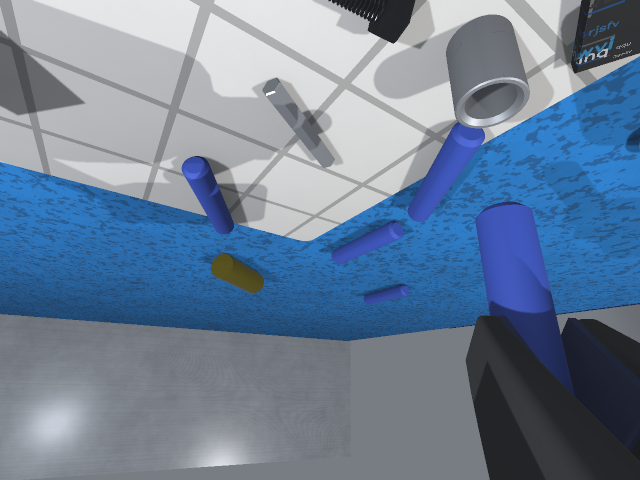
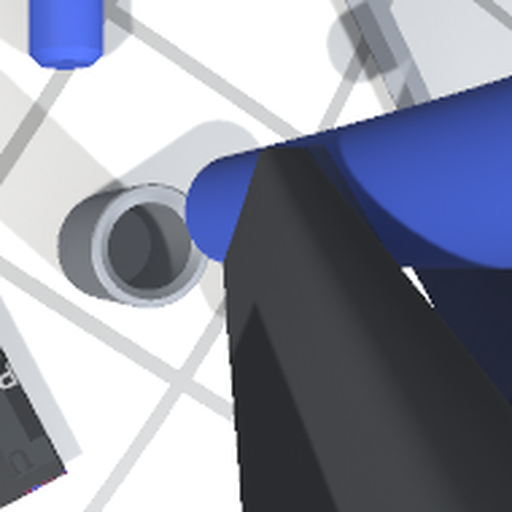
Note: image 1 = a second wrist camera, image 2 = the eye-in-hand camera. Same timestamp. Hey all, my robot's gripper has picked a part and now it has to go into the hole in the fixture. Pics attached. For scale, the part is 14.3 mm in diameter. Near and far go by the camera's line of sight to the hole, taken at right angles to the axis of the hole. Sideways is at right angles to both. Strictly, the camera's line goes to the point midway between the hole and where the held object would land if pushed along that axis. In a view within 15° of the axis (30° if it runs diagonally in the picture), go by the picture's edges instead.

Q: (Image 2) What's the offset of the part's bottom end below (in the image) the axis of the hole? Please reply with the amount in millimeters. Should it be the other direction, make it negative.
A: -4.8
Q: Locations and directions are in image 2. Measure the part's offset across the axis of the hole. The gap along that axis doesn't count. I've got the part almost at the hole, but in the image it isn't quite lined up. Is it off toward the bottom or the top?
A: top
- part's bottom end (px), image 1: (501, 210)
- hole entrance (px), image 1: (490, 106)
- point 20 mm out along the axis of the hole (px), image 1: (502, 160)
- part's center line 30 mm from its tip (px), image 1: (522, 317)
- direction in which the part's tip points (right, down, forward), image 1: [0.03, -0.93, 0.37]
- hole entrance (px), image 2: (152, 246)
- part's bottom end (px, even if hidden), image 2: (229, 210)
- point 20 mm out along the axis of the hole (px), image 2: (195, 246)
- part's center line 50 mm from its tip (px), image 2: (448, 182)
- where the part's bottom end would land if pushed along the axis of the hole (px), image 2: (152, 217)
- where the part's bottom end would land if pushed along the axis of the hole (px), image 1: (484, 117)
